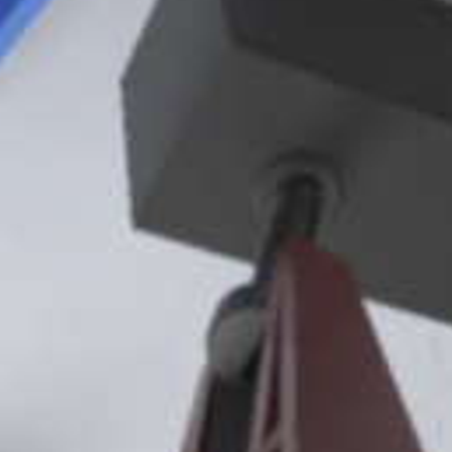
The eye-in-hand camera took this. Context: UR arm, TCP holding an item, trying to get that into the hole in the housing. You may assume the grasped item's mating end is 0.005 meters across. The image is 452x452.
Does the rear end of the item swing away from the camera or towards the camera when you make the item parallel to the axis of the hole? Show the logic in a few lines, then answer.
Tip at [299, 200]
20 mm back along its center line: [272, 301]
If it were straight, that would be at [331, 321]
The difference has a component of 28.8 px towards the camera
At about 8.75 px/mm, that's 28.8 / 8.75 = 3.3 mm
Its rear end leans asin(3.3 / 20) = 9° that way, so its tip points away from the camera
Final answer: Away
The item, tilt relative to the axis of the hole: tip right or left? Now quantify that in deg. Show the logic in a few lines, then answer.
Tip at [299, 200]
20 mm back along its center line: [272, 301]
If it were straight, that would be at [331, 321]
The difference has a component of 51.2 px left
At about 11.17 px/mm, that's 51.2 / 11.17 = 4.6 mm
Its rear end leans asin(4.6 / 20) = 13° that way, so its tip points right
Final answer: Right, 13°
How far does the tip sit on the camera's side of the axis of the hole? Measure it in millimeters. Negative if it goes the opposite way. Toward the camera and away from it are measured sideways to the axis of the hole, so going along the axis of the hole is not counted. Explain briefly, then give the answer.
Tip at [299, 200], hole at [299, 196]
Gap along the axis ≈ 2.8 mm
Pushed straight in, it lands at [295, 185]
Its miss has a component of 11.4 px towards the camera
Scale that way ≈ 8.01 px/mm
Offset = 11.4 / 8.01 = 1.4 mm
Final answer: 1.4
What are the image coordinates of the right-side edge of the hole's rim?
[324, 189]
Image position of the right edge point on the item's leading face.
[322, 197]
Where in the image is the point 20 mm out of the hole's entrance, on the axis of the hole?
[330, 313]
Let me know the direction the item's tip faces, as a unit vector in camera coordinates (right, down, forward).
[0.14, -0.45, 0.88]
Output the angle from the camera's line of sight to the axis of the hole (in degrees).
34°
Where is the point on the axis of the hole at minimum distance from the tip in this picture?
[303, 211]
